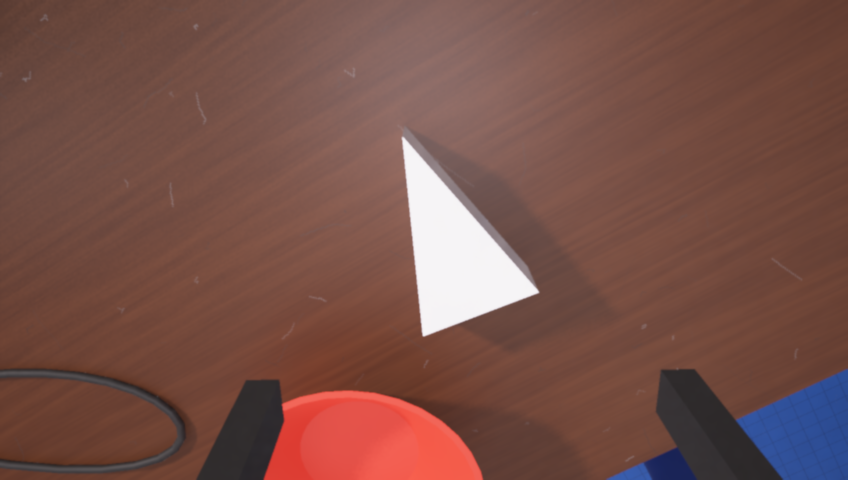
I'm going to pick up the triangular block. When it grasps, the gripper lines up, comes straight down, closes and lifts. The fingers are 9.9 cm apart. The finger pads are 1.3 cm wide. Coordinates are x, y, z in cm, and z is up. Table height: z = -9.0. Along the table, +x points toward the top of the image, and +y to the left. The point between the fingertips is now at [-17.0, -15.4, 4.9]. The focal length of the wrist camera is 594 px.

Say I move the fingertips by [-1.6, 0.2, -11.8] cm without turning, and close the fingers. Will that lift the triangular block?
Yes.

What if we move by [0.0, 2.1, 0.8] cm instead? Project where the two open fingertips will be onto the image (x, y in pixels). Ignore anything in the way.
[191, 415] and [582, 405]

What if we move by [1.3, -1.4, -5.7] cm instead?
[355, 271] and [639, 263]
